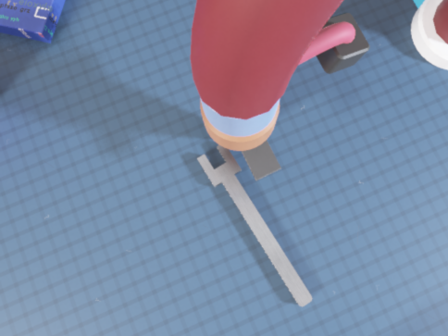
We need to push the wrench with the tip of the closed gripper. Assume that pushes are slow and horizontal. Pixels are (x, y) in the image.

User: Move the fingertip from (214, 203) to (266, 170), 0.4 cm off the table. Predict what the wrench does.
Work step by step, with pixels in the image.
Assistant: In the image, it goes mostly right.
The center of mass is at (252, 217).
The push's line passes above the center of mass.
Pushing right, above the center of mass, turns it clockwise.
Answer: It slides, and turns clockwise by about 30° (seen from above).
